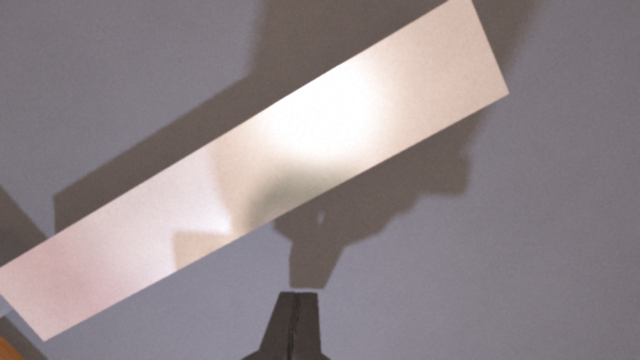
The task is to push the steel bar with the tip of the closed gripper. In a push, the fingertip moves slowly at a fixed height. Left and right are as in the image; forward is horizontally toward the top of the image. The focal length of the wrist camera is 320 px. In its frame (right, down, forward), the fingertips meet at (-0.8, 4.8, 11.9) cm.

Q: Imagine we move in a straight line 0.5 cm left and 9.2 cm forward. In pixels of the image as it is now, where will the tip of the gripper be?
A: (277, 44)

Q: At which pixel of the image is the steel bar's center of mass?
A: (234, 182)

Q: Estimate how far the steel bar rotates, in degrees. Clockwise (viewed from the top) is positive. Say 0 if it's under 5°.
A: -30
